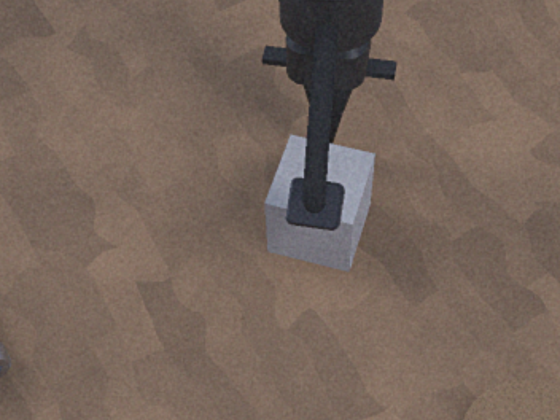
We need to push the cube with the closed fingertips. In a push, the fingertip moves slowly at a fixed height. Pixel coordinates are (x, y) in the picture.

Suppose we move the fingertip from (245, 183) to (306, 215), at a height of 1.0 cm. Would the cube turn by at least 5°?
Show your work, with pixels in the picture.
In the picture, it goes mostly right.
The center of mass is at (320, 204). Projected to the push's height, it's at (319, 220).
The push's line passes through the center of mass.
Pushing right, through the center of mass, slides it with almost no turn.
Answer: No.
